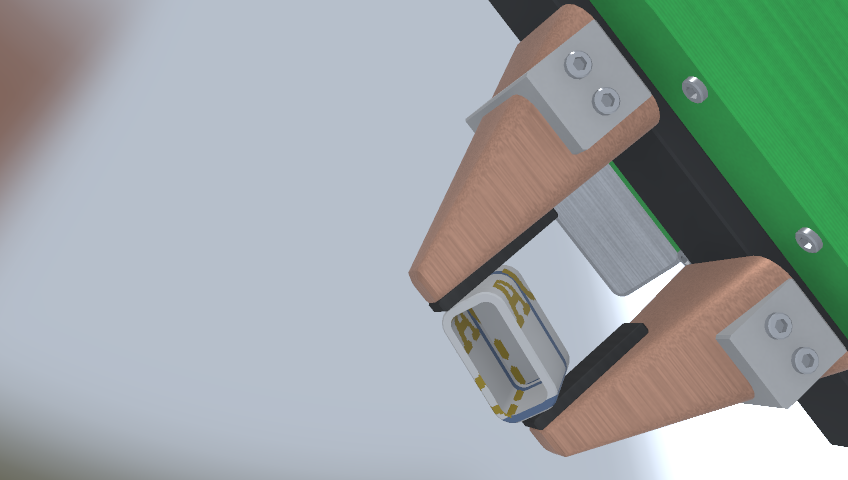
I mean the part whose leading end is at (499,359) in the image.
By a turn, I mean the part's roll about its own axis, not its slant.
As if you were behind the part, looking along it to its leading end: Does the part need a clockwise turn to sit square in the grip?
Yes
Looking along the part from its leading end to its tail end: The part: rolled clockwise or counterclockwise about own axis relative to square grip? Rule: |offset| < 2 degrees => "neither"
Clockwise
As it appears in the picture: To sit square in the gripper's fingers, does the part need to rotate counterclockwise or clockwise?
Counterclockwise
